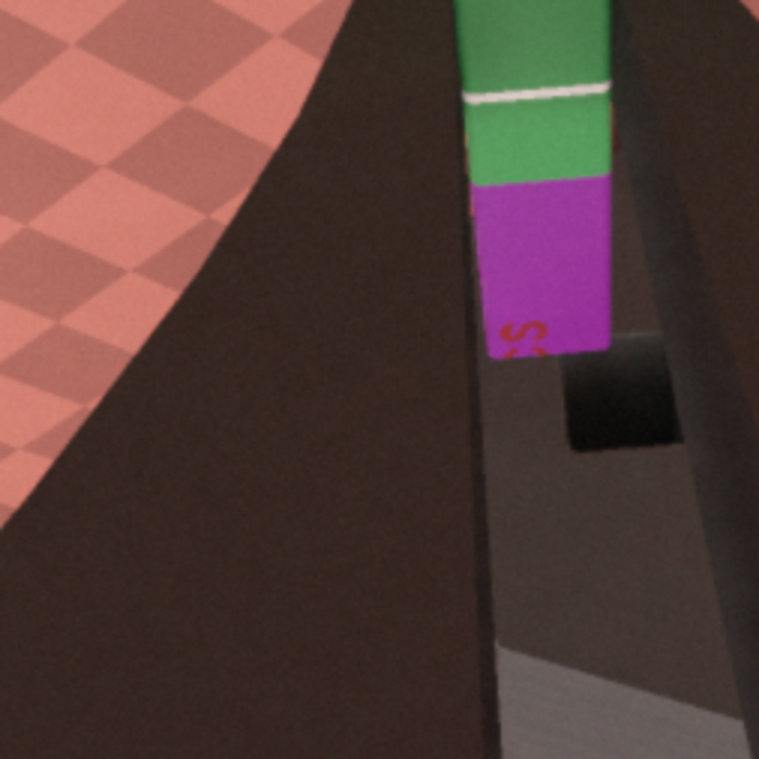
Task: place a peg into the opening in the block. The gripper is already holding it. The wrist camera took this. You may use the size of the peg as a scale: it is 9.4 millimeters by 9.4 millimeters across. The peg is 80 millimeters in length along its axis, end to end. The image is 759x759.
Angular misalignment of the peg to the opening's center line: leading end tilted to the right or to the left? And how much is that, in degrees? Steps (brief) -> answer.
Leading end at (544, 301)
30 mm back along its center line: (531, 50)
If it were straight, that would be at (531, 50)
The difference has a component of 0.0 px to the left
At about 15.49 px/mm, that's 0.0 / 15.49 = 0.0 mm
Its back end leans asin(0.0 / 30) = 0° that way
=> 0 deg
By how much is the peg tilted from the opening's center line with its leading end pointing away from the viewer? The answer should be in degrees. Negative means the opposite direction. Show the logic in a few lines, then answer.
If it were straight, the peg would be seen about 32° from end-on
It's seen about 32° from end-on
Its back end leans 32 - 32 = 0°
=> 0
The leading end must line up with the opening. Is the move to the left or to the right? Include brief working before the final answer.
Leading end at (544, 301), opening at (625, 390)
Gap along the axis ≈ 10.0 mm
Pushed straight in, it lands at (547, 367)
Its miss has a component of 77.2 px to the left
Scale that way ≈ 12.38 px/mm
Offset = 77.2 / 12.38 = 6.2 mm
=> Right
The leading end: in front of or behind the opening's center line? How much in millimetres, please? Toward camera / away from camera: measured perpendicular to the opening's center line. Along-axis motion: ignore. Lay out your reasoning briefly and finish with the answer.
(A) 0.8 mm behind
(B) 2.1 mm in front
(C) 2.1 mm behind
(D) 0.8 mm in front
Leading end at (544, 301), opening at (625, 390)
Gap along the axis ≈ 10.0 mm
Pushed straight in, it lands at (547, 367)
Its miss has a component of 23.3 px away from the viewer
Scale that way ≈ 10.92 px/mm
Offset = 23.3 / 10.92 = 2.1 mm
=> C
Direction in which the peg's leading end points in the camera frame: [0.04, 0.65, 0.76]
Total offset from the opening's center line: 6.6 mm
